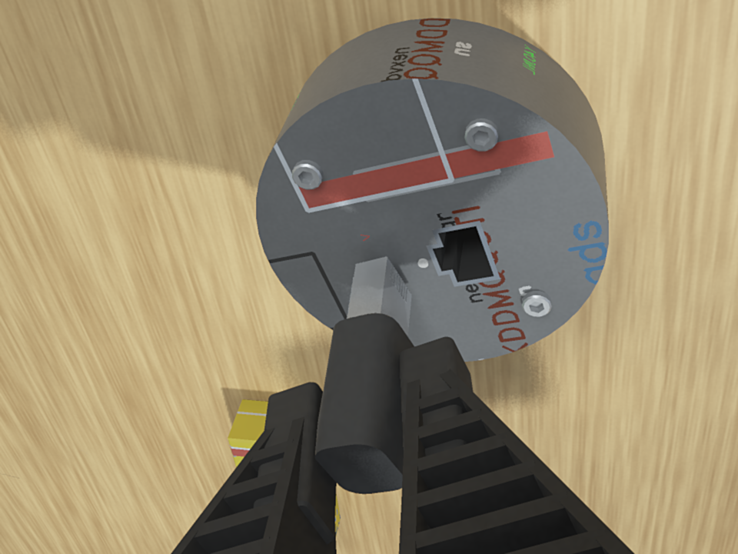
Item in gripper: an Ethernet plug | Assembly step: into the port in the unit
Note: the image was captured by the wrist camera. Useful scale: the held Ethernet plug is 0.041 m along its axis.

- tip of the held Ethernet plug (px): (384, 278)
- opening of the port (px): (466, 254)
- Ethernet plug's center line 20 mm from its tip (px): (374, 363)
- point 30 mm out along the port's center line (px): (450, 370)
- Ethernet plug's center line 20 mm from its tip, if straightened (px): (365, 352)
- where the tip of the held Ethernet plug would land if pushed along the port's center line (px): (386, 267)

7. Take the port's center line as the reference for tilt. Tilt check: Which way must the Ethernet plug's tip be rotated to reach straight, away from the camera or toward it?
The tip must be rotated 8° away from the camera.

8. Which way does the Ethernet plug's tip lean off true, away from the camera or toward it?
Toward

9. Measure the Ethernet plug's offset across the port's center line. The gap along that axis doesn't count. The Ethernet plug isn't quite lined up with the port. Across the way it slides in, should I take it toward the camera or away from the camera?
toward

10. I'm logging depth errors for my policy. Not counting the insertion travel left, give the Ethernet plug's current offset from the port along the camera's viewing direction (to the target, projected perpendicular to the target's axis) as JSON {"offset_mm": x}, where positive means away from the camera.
{"offset_mm": 7.1}

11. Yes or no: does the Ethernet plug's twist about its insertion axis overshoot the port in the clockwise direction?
No

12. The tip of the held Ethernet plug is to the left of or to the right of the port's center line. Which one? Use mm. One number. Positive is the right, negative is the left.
-14.5

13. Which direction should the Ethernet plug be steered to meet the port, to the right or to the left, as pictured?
It should be steered to the right.

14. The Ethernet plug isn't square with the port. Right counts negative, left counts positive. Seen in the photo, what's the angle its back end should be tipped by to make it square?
5°

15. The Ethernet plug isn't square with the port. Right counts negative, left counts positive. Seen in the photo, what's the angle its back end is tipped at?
-5°
